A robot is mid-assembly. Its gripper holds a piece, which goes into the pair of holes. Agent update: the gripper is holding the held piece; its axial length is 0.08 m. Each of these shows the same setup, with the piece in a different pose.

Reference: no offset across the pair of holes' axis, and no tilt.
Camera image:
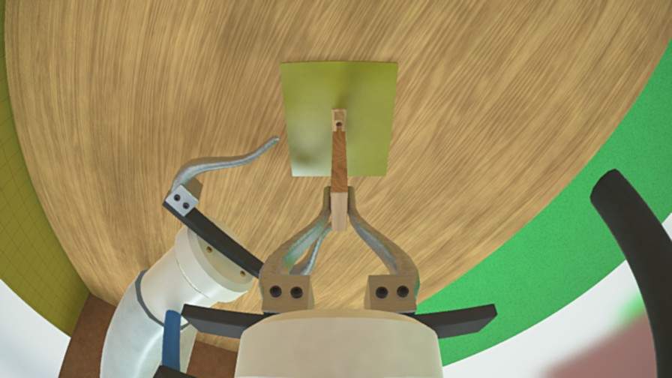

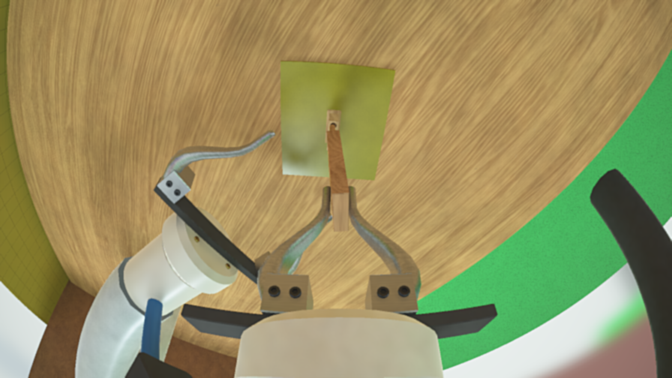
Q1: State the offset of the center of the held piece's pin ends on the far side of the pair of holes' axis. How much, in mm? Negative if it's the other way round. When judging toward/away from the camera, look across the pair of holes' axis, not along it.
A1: -3.8

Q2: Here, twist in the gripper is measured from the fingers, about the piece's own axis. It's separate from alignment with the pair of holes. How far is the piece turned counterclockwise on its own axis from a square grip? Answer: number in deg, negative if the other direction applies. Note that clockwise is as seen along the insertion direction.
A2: 1

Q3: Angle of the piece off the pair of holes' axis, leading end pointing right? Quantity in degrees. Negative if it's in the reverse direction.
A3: -4

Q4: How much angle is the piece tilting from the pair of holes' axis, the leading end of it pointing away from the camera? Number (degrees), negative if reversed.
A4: -3

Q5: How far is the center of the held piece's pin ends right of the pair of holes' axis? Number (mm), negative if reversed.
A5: 0.0

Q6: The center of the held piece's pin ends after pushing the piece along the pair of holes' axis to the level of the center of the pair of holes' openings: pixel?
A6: (332, 132)

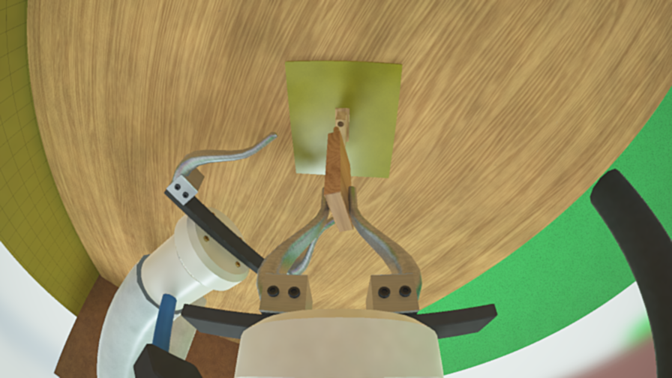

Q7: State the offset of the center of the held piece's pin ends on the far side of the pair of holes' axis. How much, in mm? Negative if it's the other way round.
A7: -0.2

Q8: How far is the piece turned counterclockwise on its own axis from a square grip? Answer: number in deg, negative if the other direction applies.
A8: 15

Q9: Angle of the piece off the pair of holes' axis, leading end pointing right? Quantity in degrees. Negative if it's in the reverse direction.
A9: -5

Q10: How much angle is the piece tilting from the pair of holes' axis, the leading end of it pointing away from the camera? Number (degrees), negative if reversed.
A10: 1

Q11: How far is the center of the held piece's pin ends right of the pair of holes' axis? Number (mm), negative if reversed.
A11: -0.2

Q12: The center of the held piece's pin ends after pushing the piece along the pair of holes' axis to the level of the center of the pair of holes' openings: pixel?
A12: (340, 134)

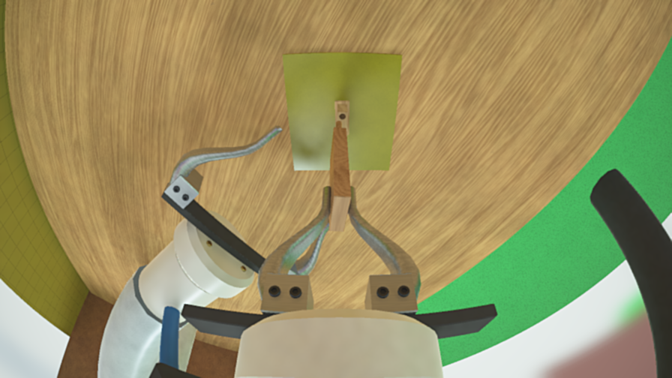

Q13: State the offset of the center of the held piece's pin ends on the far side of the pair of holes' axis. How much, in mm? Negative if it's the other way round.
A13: 1.6

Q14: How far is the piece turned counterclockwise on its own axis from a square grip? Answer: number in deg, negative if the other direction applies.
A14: -6

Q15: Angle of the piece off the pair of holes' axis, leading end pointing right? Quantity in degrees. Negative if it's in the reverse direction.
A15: -1

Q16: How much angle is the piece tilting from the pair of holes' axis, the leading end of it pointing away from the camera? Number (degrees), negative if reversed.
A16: -5

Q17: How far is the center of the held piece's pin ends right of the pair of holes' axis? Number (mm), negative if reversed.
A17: -3.8

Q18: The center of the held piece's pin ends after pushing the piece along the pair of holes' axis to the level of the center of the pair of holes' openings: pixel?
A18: (337, 129)
